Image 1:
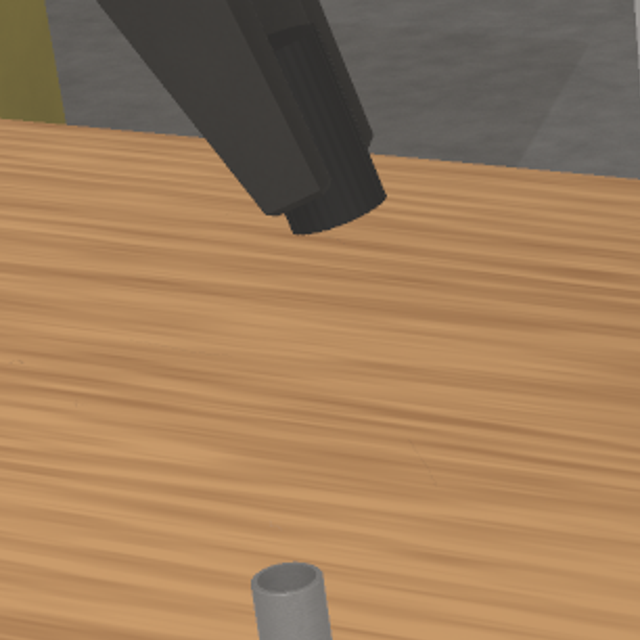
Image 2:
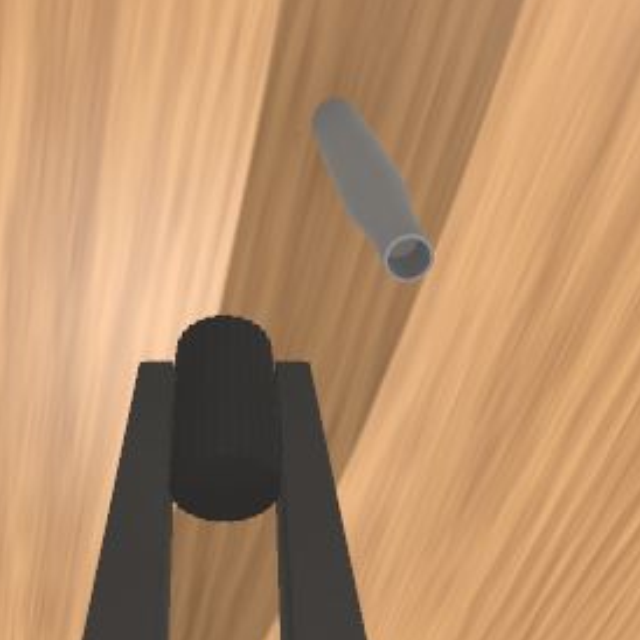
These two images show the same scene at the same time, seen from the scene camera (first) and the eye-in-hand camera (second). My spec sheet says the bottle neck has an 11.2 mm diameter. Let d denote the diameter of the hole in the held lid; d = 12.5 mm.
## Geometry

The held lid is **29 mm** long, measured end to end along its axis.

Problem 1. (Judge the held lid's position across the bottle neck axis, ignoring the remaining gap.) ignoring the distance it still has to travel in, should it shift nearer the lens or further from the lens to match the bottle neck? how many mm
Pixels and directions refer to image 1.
nearer the lens, 37 mm

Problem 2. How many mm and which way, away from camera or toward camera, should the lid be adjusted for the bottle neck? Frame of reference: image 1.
37 mm toward the camera.

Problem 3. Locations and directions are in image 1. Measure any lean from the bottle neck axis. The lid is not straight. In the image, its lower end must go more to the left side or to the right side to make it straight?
left

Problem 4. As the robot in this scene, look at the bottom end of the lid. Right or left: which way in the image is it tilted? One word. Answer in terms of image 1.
right

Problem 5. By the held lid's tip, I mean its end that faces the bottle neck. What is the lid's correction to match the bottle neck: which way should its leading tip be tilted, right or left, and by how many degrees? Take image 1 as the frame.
Left, 15 degrees

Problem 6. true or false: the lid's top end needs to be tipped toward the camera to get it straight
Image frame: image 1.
true

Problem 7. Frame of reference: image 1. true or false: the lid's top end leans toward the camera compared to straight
false

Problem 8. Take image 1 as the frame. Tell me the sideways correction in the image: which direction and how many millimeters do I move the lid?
Left, 16 mm
